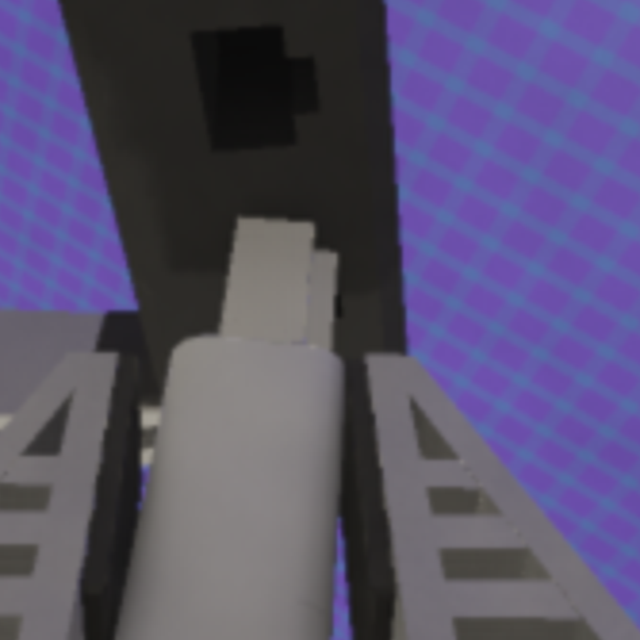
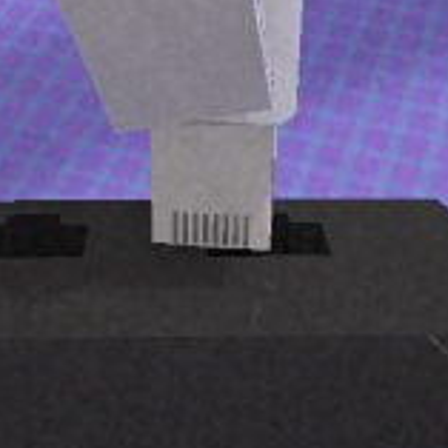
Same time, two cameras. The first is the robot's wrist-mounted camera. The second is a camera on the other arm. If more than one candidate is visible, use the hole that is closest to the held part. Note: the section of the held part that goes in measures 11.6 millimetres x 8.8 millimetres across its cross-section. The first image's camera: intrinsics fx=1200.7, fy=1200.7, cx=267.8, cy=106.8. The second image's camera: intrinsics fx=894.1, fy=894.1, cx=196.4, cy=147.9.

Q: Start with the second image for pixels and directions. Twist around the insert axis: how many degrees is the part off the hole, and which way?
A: 8°, clockwise
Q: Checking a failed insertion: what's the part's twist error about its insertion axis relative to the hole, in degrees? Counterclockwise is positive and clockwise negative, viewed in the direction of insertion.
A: -8°
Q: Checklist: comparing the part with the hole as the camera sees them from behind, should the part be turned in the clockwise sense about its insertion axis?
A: No
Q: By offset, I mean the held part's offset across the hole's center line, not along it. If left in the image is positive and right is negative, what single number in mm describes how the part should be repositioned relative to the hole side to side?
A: -5.4 mm
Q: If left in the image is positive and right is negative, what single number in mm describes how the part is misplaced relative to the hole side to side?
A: +5.4 mm
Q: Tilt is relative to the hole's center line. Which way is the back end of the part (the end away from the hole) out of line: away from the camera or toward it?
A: Toward it
